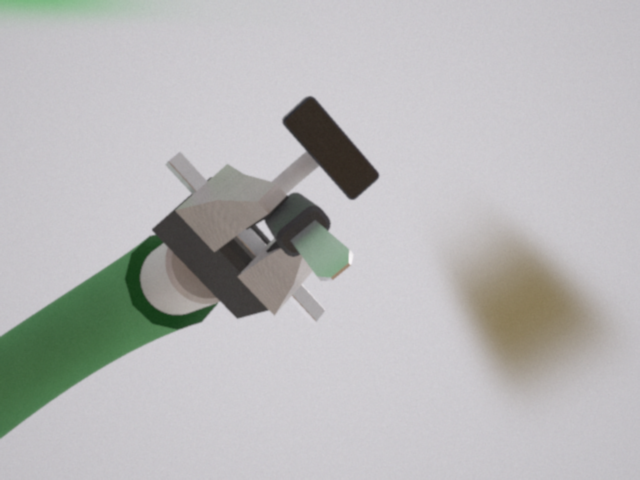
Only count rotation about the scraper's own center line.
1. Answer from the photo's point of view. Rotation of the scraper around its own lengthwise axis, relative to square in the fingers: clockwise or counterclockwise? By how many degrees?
clockwise, 2.3°
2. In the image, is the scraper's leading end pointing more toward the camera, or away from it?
toward
